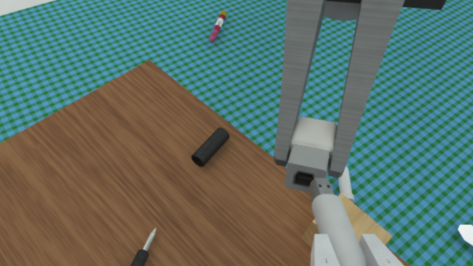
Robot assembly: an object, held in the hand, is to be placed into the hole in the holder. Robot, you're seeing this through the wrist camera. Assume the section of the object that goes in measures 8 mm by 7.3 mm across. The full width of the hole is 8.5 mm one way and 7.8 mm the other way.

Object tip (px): x=319, y=184
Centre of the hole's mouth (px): x=304, y=179
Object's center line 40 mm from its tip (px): x=346, y=261
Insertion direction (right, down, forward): [0.32, -0.62, 0.71]
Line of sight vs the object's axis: 42°
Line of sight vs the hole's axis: 46°
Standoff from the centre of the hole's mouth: 3.2 mm
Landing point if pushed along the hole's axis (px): x=320, y=179
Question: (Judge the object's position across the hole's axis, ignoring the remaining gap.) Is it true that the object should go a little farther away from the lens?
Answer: Yes
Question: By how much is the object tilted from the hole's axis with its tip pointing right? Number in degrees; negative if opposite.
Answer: -19
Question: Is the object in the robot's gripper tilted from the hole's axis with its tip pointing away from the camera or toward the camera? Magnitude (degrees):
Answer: Away, 9°
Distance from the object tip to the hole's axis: 6.9 mm
